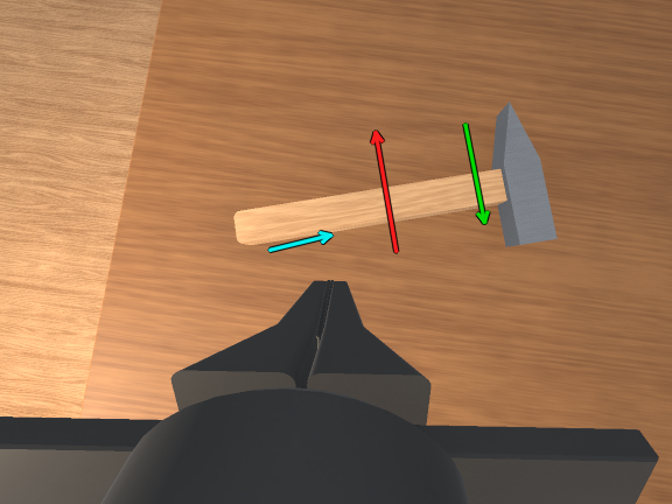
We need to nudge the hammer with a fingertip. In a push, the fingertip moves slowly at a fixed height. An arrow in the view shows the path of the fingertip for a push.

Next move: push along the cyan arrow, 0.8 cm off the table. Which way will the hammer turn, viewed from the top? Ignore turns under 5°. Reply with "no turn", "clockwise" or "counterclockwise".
no turn
